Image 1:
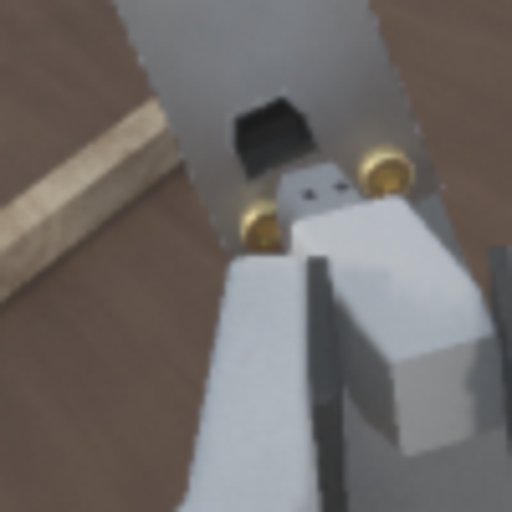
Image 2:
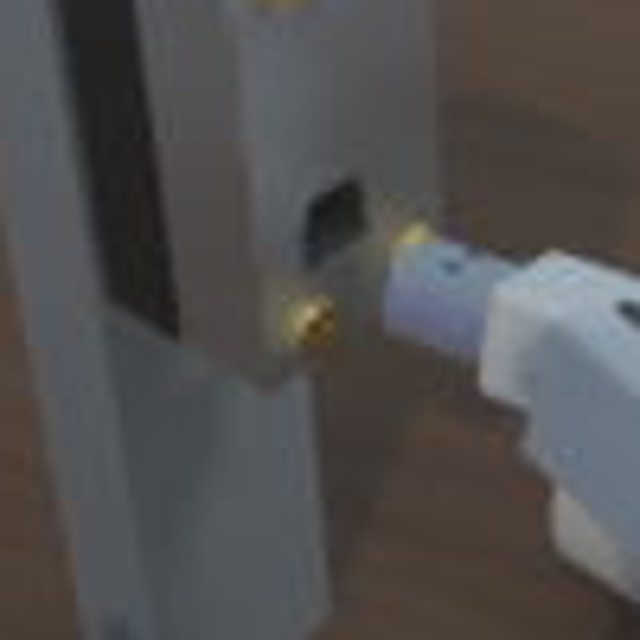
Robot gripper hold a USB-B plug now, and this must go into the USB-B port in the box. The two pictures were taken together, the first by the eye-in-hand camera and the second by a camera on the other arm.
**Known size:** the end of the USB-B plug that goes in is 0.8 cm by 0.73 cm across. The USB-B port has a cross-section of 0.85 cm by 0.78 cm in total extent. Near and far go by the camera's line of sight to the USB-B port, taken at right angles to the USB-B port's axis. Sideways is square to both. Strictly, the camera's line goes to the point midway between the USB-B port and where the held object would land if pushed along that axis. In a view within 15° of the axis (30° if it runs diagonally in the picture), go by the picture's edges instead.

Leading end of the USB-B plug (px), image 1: (310,199)
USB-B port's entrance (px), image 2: (334,220)
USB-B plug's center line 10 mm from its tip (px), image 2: (497,312)
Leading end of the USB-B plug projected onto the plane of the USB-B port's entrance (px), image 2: (346,245)
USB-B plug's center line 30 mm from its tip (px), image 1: (424,358)
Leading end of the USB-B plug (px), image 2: (408,279)
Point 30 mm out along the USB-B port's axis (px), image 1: (331,298)
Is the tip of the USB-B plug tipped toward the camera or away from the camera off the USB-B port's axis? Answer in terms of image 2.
Toward
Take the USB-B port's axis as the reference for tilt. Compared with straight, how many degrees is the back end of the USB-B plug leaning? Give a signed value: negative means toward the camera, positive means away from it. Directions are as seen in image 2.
+4.3°
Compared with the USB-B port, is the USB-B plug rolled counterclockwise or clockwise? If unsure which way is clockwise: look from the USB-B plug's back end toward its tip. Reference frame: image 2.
Clockwise
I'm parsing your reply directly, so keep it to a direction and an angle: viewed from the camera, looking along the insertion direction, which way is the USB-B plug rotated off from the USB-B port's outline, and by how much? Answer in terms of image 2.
clockwise 15.5°
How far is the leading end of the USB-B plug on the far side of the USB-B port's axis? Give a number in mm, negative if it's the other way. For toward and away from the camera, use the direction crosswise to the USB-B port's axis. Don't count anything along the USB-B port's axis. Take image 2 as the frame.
4
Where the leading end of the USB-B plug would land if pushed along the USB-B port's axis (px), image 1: (295,159)
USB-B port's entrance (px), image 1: (271,136)
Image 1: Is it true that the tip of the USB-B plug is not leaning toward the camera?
Yes
